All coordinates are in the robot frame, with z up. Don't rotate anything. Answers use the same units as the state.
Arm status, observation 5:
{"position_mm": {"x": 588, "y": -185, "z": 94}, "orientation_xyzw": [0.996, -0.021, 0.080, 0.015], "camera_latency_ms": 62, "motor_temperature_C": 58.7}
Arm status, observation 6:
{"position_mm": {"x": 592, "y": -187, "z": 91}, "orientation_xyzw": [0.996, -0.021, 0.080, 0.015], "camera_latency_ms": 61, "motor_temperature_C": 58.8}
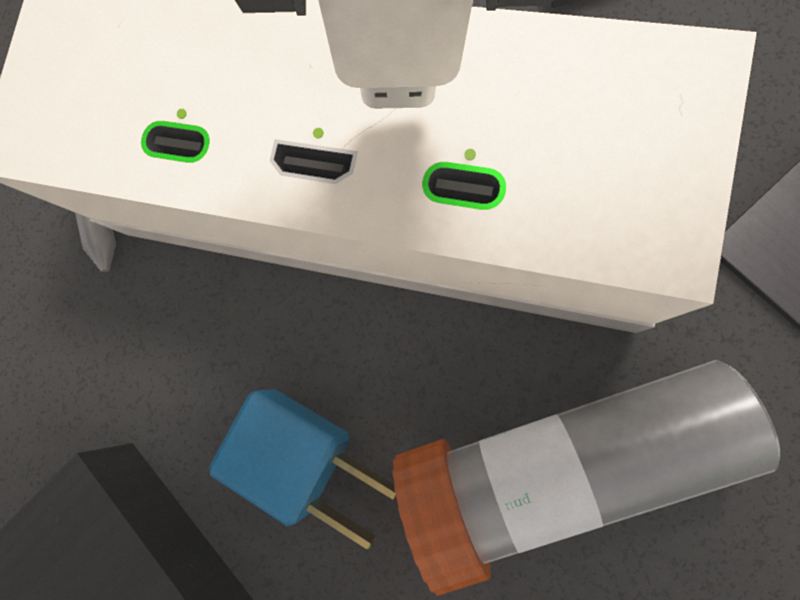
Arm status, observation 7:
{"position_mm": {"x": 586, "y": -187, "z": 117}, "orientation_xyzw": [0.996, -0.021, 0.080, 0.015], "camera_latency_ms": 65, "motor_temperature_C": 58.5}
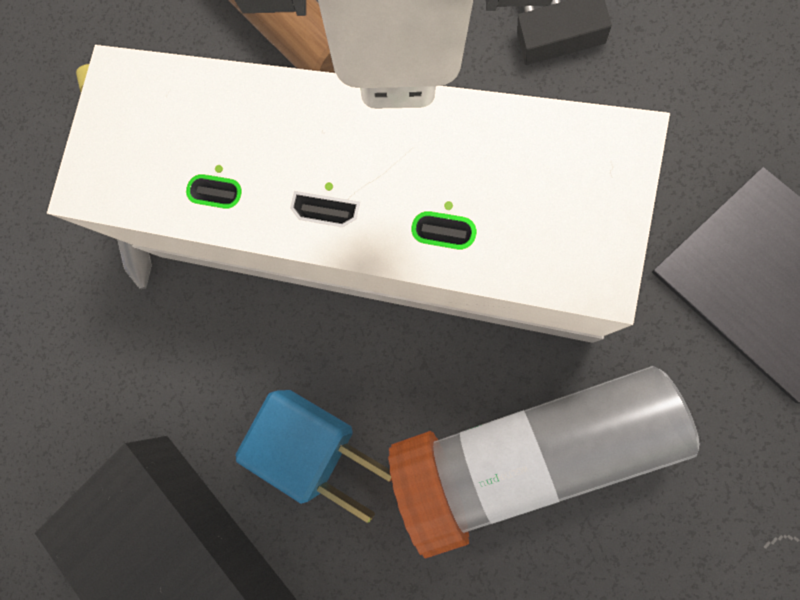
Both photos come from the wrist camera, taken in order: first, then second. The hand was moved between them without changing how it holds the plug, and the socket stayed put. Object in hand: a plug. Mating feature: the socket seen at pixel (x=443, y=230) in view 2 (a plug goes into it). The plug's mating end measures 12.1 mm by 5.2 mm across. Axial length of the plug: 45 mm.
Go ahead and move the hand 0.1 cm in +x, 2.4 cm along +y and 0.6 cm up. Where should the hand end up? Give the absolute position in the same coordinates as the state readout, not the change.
{"x": 587, "y": -163, "z": 123}
